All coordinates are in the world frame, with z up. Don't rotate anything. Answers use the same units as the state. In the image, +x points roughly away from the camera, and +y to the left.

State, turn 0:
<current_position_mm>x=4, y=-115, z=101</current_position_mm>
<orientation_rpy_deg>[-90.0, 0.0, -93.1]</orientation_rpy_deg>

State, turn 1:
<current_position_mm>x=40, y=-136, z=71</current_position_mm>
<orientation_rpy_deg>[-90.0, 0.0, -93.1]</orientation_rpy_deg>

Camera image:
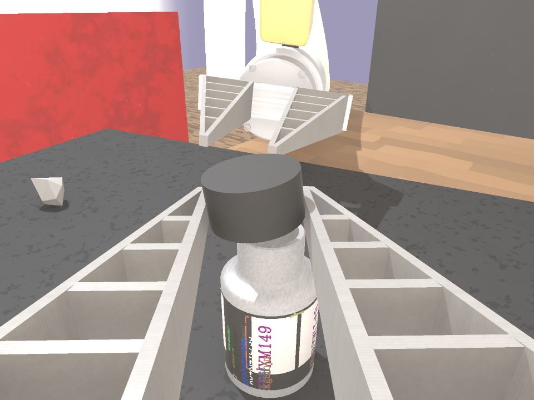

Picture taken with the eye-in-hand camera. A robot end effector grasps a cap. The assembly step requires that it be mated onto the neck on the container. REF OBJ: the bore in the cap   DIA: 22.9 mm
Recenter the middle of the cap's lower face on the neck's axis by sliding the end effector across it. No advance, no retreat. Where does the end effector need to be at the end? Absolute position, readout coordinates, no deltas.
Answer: x=50, y=-141, z=71
